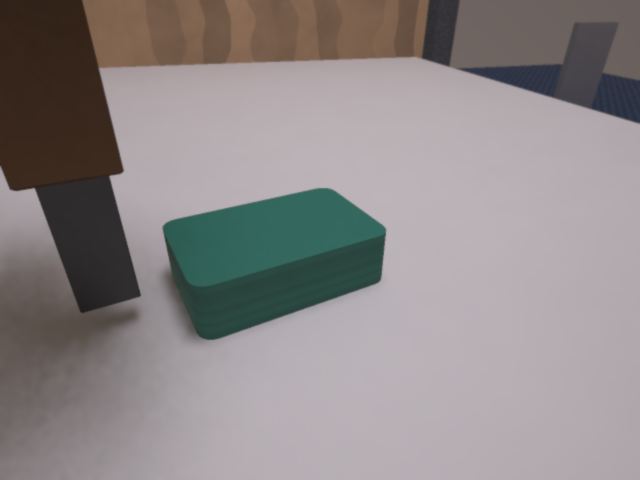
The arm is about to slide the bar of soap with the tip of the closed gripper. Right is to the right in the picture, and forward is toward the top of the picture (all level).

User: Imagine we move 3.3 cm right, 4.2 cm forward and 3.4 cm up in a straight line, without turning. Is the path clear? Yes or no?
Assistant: No
